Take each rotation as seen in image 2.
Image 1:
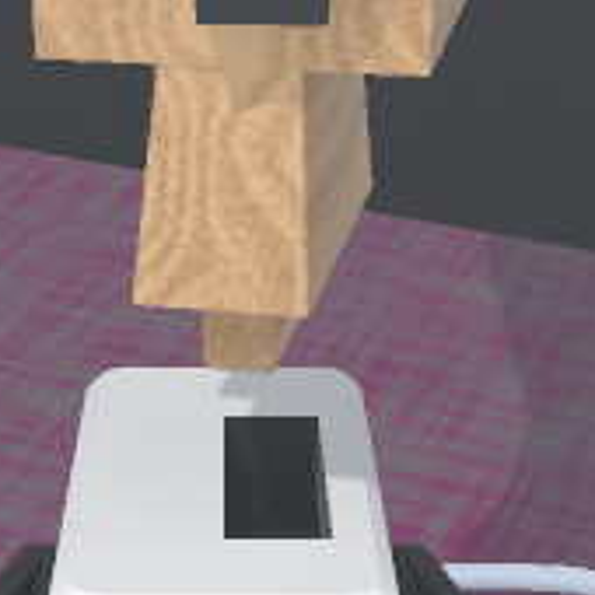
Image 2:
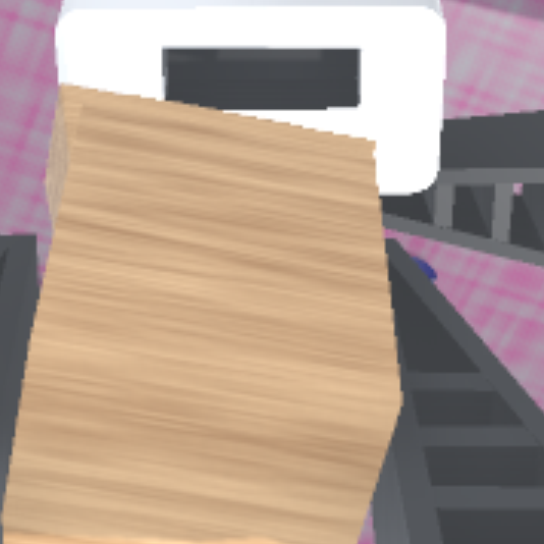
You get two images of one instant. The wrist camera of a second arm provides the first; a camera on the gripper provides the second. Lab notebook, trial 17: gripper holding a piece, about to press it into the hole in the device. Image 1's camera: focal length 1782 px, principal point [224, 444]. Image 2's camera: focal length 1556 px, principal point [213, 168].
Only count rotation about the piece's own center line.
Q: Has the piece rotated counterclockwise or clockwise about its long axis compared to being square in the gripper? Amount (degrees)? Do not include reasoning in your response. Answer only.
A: 10° clockwise
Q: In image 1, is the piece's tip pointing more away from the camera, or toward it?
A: away
